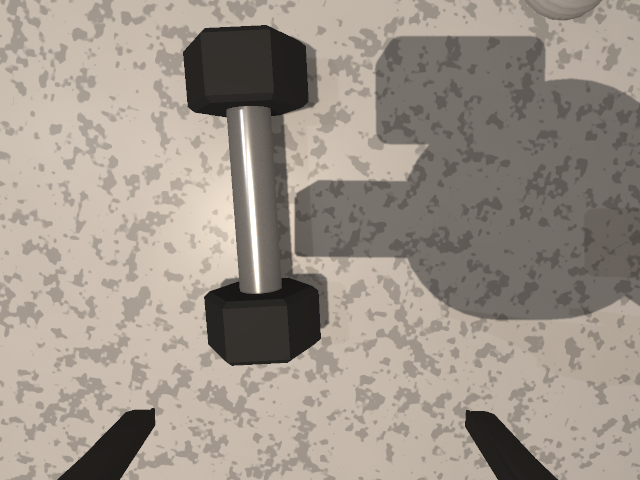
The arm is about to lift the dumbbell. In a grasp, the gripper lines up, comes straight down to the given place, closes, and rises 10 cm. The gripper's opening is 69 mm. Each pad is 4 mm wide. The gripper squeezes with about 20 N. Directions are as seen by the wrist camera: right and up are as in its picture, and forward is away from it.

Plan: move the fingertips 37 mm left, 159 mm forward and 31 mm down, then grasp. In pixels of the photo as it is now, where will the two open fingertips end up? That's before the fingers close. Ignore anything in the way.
(193, 361) and (312, 362)

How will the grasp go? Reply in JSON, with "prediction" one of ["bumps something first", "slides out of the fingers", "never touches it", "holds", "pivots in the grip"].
{"prediction": "never touches it"}

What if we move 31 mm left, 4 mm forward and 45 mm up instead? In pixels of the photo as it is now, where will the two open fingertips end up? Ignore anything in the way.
(24, 214) and (324, 218)

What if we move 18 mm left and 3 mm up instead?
(76, 403) and (386, 405)

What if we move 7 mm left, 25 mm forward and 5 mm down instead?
(163, 399) and (409, 400)

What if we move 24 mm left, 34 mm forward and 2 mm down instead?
(117, 377) and (348, 378)

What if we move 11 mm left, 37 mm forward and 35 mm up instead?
(163, 253) and (388, 255)

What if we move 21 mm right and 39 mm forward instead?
(271, 366) and (492, 367)

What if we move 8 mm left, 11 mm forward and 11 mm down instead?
(141, 443) and (419, 444)
